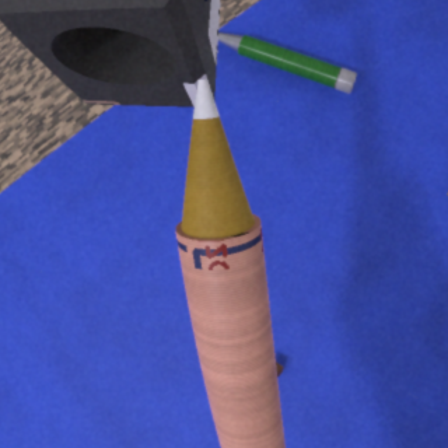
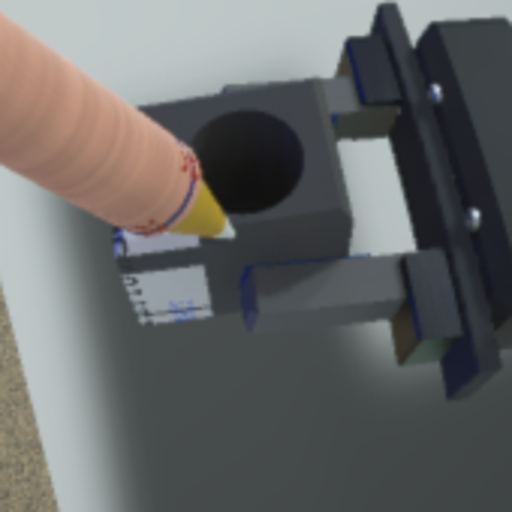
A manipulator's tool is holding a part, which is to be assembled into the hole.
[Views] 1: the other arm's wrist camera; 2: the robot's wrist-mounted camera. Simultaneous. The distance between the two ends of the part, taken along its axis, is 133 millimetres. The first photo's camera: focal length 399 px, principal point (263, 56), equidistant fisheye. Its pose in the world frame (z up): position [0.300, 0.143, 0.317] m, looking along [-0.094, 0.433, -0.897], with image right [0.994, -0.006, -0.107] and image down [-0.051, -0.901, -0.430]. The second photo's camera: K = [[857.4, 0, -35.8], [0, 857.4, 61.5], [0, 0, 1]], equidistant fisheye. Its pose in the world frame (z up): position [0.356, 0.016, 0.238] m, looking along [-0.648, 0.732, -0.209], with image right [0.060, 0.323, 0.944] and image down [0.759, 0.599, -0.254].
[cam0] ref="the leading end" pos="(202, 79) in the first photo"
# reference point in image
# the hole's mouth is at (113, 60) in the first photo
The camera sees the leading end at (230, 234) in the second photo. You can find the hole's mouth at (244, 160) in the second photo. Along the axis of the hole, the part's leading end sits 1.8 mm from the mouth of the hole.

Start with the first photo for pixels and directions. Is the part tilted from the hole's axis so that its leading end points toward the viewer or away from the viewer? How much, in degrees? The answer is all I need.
21° toward
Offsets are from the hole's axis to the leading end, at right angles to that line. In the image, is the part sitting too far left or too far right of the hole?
Right
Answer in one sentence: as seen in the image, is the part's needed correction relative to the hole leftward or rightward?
Its needed correction is leftward.
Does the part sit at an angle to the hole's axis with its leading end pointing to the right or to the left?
Left
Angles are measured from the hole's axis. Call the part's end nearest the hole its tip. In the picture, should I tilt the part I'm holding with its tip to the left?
No
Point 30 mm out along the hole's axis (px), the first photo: (93, 214)
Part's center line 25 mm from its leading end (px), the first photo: (215, 200)
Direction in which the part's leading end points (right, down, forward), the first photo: [-0.09, -0.99, 0.05]
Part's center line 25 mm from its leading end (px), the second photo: (169, 196)
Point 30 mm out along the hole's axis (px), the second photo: (236, 75)
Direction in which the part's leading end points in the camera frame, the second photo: [0.67, 0.42, 0.62]
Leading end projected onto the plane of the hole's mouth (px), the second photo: (231, 238)
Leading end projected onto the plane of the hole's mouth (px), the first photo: (203, 71)
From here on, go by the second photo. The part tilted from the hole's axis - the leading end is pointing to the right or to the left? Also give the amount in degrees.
23° right
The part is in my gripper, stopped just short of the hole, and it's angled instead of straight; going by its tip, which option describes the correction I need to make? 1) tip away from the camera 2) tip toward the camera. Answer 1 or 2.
2
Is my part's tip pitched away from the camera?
Yes.
